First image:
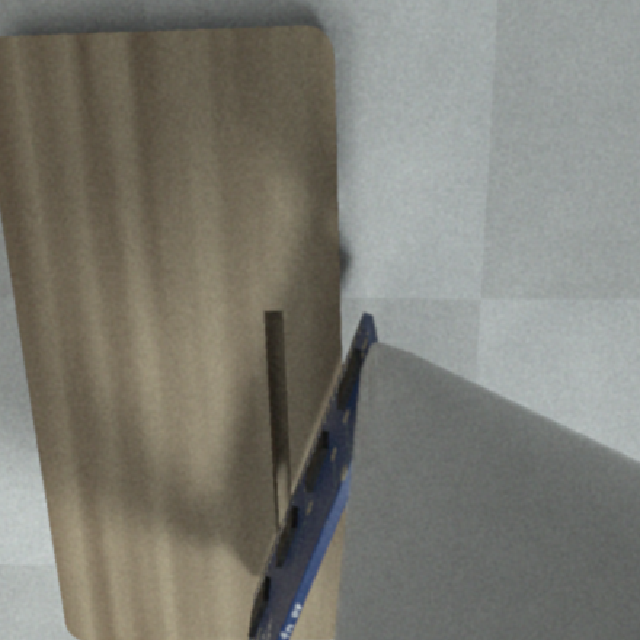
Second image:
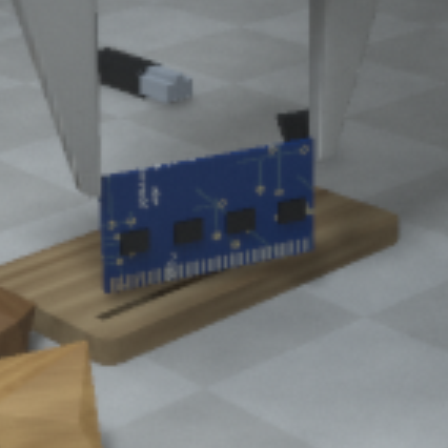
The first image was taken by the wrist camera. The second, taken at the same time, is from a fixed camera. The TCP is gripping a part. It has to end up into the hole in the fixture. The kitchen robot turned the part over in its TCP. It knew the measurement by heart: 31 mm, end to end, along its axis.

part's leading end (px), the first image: (309, 462)
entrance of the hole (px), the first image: (281, 470)
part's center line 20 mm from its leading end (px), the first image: (307, 534)
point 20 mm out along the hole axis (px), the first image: (270, 535)
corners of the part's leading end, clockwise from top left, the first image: (361, 315), (371, 318), (264, 590), (255, 588)
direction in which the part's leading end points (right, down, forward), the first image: [0.00, -0.33, 0.94]
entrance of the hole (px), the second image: (186, 282)
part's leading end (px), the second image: (210, 271)
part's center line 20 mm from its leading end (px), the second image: (208, 198)
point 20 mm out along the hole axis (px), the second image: (185, 209)
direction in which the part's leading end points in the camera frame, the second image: [0.04, 0.90, 0.42]
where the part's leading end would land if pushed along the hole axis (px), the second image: (210, 284)
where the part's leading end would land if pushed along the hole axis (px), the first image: (310, 452)
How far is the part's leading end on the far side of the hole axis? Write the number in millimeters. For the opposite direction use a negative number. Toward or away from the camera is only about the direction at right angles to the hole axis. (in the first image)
-4
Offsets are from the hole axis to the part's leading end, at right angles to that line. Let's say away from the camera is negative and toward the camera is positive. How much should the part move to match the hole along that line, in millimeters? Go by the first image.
-4 mm
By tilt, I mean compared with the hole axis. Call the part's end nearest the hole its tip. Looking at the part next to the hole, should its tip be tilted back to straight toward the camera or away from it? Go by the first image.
Its tip should be tilted back away from the camera.
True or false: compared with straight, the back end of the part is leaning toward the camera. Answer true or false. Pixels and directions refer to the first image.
false
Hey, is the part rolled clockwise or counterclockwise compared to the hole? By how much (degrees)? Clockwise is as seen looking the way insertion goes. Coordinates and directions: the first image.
21 degrees clockwise
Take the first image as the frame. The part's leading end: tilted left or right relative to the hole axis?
left
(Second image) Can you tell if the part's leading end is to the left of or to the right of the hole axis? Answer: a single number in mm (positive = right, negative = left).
6
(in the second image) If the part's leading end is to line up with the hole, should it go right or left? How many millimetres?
6 mm left
